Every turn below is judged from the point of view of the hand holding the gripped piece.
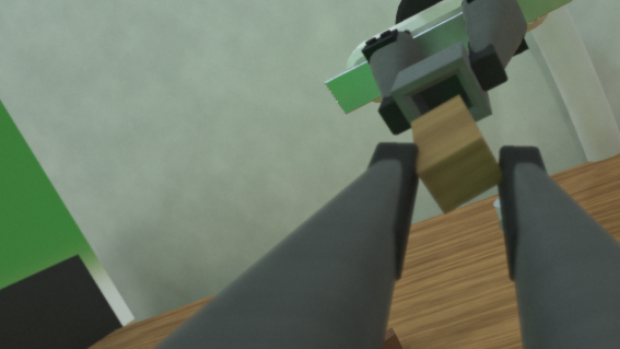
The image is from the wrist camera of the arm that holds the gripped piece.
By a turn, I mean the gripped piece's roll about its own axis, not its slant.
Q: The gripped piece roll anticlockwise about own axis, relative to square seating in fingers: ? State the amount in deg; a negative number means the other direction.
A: 31

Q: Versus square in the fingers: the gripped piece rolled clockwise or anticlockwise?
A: Anticlockwise
